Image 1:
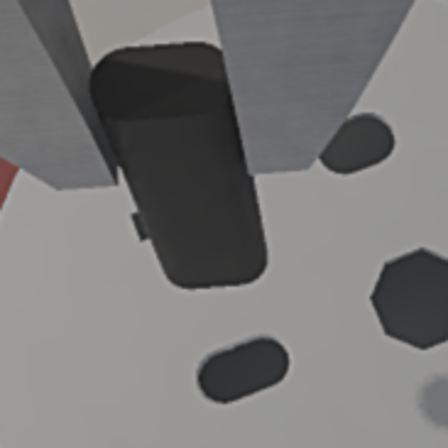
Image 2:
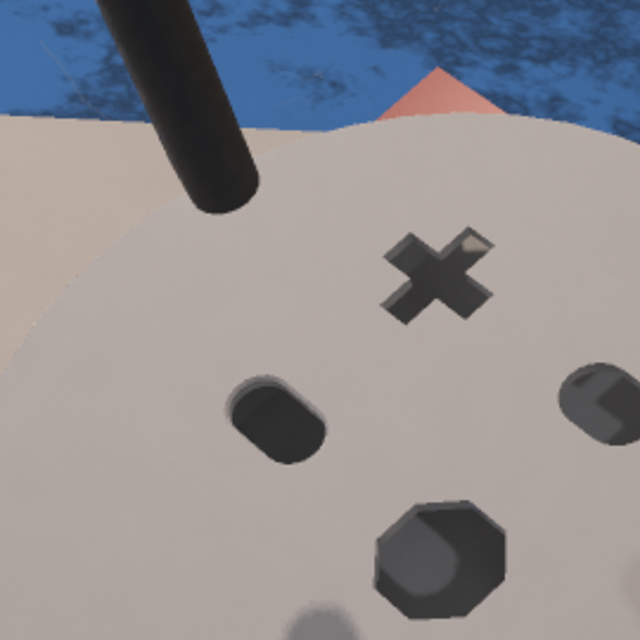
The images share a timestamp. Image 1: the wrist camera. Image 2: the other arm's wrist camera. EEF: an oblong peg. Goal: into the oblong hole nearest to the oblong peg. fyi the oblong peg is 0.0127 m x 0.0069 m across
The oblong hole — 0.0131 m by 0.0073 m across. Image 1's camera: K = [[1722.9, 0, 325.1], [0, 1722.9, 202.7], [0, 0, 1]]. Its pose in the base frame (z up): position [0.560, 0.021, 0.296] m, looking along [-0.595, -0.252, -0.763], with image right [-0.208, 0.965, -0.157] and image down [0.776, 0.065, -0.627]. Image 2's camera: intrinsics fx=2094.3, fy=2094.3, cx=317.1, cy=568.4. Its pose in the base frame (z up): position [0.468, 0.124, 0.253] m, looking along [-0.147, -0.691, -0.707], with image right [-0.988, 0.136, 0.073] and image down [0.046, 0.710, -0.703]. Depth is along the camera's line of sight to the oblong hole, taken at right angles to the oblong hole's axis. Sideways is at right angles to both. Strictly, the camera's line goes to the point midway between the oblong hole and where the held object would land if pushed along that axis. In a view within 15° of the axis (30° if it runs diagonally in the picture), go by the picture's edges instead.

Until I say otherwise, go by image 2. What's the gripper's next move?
Roll the oblong peg 17.4° counterclockwise, as seen from its rear end. Move the oblong peg 5.0 mm left and 1.3 mm towards the camera. Then push it straight in.
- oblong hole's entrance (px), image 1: (244, 369)
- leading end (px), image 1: (215, 259)
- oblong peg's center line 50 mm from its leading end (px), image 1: (170, 110)
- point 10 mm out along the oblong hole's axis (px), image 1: (240, 353)
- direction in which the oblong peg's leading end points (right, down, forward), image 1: [0.02, 0.30, 0.95]
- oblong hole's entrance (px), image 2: (275, 419)
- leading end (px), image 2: (213, 165)
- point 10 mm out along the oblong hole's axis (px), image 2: (251, 369)
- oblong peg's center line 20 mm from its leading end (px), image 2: (148, 16)
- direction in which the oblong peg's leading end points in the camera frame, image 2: [0.24, 0.49, 0.84]
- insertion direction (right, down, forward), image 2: [0.24, 0.48, 0.85]
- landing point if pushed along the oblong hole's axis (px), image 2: (313, 391)
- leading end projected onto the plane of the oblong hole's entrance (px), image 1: (234, 334)
